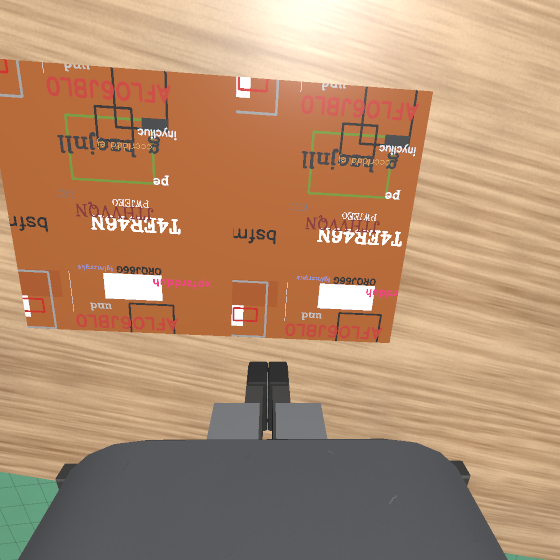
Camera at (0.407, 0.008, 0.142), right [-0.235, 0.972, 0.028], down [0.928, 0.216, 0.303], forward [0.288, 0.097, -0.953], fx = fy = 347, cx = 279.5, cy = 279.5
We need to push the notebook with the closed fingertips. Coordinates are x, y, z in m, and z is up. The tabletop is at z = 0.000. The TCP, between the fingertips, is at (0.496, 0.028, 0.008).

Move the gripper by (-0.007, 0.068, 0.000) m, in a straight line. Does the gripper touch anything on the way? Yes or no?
No
